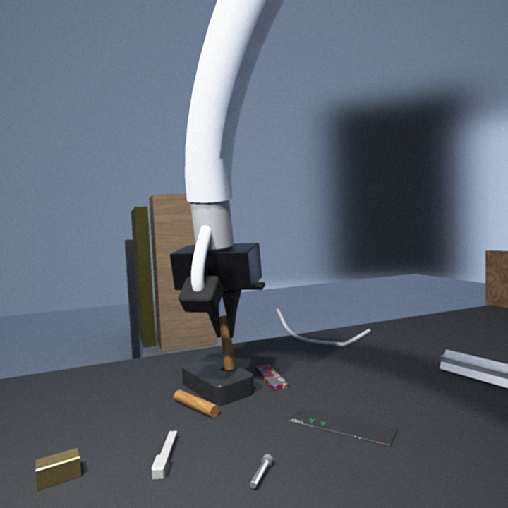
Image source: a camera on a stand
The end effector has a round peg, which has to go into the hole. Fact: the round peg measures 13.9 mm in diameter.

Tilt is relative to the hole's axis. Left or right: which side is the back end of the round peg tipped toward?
Left
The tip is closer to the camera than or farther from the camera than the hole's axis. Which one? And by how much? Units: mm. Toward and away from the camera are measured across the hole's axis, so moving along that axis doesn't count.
Unclear from this view: somewhere between 15.0 mm closer and 1.0 mm farther. I'd look again from closer, or from another side.
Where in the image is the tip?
(229, 367)
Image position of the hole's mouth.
(226, 368)
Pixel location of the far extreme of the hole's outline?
(226, 366)
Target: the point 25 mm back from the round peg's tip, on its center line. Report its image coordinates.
(227, 349)
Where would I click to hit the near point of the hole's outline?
(226, 370)
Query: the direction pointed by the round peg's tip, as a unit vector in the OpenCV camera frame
[0.10, 0.99, 0.06]
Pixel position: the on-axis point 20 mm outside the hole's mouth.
(225, 354)
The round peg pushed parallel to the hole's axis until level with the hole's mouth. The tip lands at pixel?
(229, 371)
